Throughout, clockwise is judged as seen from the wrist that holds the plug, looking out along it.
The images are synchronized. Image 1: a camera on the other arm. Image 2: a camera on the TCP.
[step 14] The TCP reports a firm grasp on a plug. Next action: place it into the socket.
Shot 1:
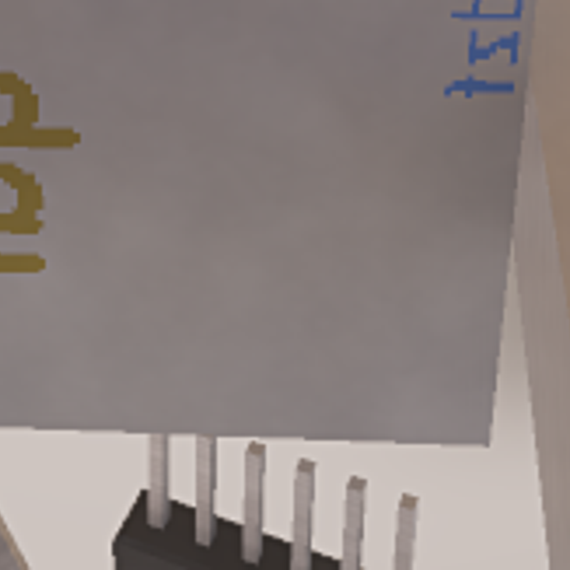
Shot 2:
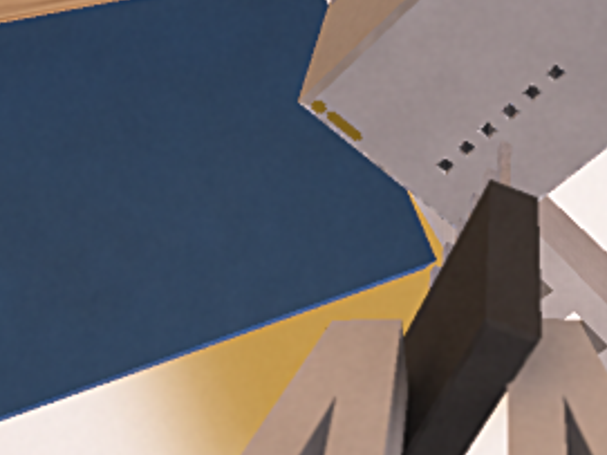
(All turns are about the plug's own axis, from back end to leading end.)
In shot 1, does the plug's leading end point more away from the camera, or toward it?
Toward

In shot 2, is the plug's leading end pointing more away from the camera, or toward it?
Away

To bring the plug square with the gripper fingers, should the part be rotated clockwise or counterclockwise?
Counterclockwise
